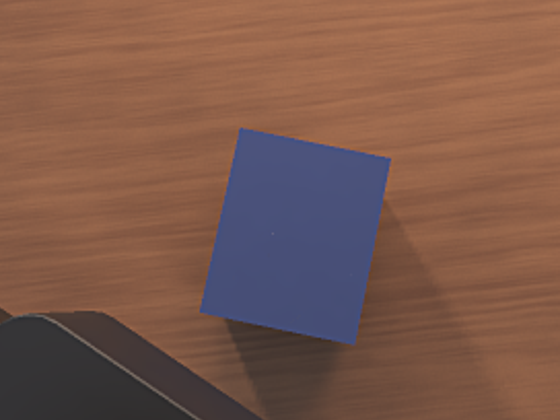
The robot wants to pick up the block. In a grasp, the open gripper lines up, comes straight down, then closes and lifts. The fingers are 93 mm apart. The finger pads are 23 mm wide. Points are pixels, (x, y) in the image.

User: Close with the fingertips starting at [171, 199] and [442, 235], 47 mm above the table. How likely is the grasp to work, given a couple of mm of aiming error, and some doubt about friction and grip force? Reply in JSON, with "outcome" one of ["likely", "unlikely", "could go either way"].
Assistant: {"outcome": "likely"}
